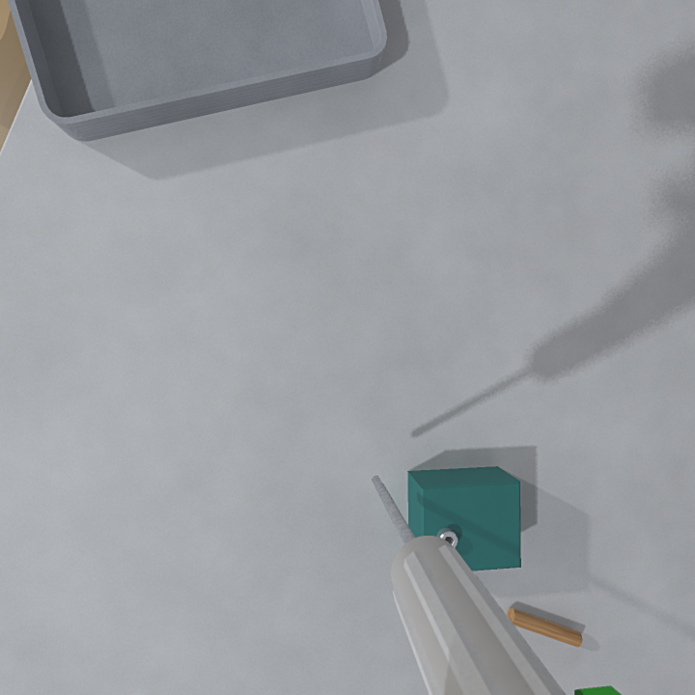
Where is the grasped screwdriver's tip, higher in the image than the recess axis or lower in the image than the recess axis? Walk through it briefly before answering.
Tip at (375, 479), recess at (449, 541)
Gap along the axis ≈ 0.1 mm
Pushed straight in, it lands at (375, 479)
Its miss has a component of 65.1 px toward the top of the picture
Scale that way ≈ 2.43 px/mm
Offset = 65.1 / 2.43 = 26.8 mm
Answer: higher
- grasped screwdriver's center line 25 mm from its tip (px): (387, 501)
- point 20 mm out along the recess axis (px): (466, 565)
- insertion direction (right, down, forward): [-0.11, -0.03, 0.99]
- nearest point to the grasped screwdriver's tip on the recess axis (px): (449, 541)
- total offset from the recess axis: 40.7 mm
